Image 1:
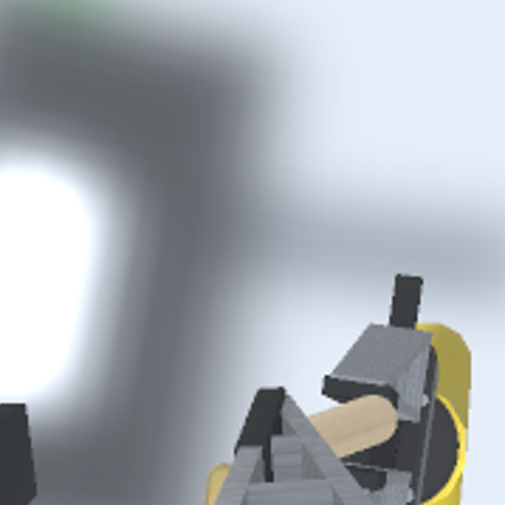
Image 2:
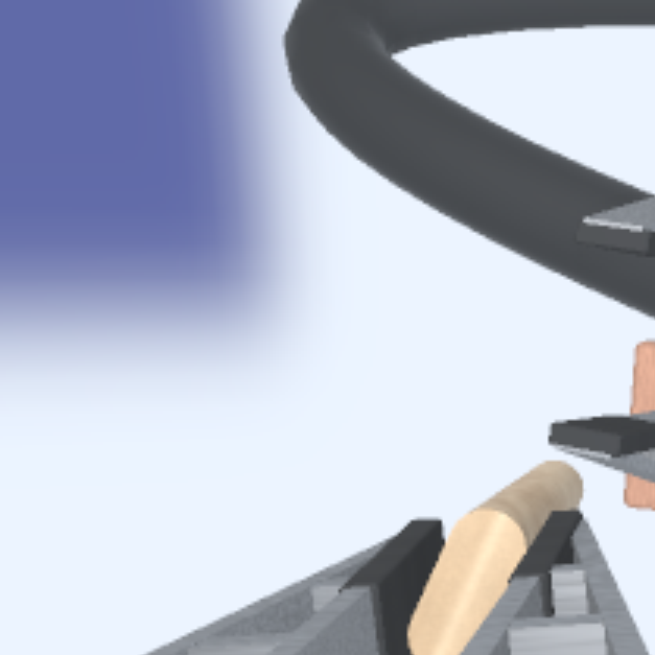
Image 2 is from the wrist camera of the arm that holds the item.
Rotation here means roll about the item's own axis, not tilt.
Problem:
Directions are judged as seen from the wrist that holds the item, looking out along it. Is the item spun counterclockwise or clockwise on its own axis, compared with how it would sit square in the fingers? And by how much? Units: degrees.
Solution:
Clockwise, 28°
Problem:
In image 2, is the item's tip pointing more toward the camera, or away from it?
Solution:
Away
